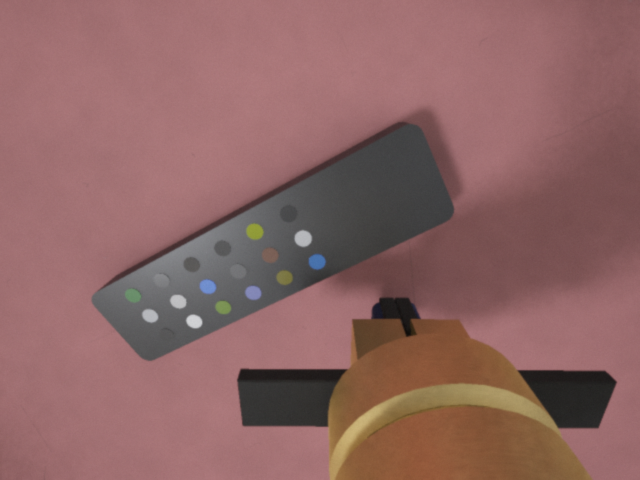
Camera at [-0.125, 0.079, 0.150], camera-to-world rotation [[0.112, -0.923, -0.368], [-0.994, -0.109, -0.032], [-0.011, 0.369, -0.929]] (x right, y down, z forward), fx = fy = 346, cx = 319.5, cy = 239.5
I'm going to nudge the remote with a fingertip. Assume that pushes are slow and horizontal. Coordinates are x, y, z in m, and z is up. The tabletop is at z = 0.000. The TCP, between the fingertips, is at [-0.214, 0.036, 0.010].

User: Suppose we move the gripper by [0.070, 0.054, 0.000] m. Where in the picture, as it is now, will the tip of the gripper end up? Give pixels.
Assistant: [290, 149]

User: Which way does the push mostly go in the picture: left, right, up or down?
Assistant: up

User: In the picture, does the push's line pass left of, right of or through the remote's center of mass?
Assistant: Right of it

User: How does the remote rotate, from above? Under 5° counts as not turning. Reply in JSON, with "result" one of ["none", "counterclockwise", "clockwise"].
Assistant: {"result": "counterclockwise"}

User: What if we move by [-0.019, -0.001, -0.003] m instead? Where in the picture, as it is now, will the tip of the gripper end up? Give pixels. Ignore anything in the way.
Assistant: [387, 341]

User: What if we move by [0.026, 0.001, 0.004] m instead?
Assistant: [403, 268]

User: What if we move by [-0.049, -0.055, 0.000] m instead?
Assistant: [476, 401]

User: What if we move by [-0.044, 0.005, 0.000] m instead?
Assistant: [367, 383]
